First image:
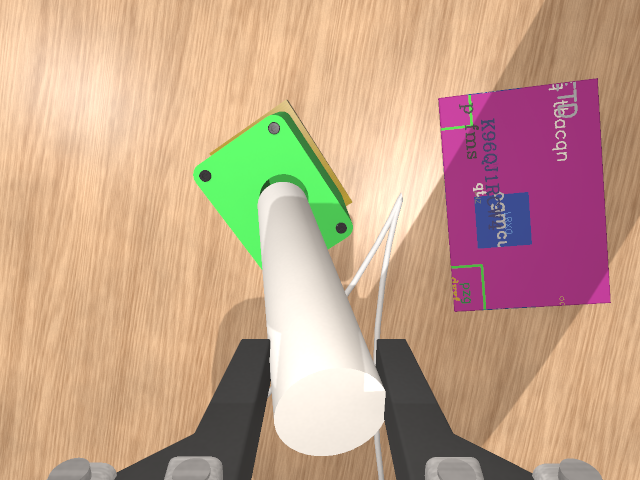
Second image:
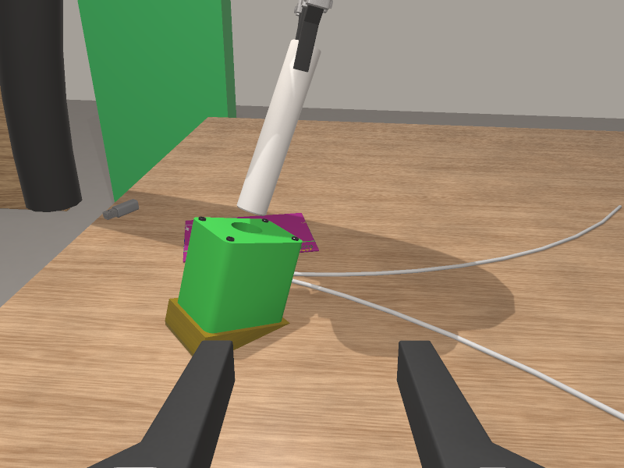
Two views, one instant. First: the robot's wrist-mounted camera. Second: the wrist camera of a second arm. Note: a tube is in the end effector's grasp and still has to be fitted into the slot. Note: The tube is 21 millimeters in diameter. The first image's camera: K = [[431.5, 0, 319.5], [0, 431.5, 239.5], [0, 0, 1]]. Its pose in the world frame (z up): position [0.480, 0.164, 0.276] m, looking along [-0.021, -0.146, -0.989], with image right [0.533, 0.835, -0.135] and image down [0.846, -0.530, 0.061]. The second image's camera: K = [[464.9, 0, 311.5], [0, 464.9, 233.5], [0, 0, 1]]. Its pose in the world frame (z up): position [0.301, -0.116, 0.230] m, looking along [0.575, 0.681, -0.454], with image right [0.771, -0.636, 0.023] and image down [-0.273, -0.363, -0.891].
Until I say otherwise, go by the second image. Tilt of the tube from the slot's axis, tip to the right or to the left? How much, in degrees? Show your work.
Tip at x=250, y=211
50 mm back along its center line: x=274, y=141
If it were straight, that would be at x=267, y=139
The difference has a component of 7.4 px to the right
At about 1.52 px/mm, that's 7.4 / 1.52 = 4.9 mm
Its back end leans asin(4.9 / 50) = 6° that way, so its tip points to the left
So: Left, 6°
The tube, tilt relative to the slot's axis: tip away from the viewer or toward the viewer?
Toward
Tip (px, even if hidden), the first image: x=282, y=205
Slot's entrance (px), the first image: x=284, y=198
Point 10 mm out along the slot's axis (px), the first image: x=282, y=203
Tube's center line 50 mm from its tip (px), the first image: x=295, y=257
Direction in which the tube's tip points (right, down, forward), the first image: [-0.16, -0.40, 0.90]
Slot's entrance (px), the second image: x=246, y=227
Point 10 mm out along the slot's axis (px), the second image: x=249, y=213
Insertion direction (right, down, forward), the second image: [-0.25, 0.93, 0.26]
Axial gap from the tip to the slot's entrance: 12.0 mm
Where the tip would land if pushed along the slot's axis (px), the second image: x=247, y=227
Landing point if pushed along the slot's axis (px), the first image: x=284, y=199
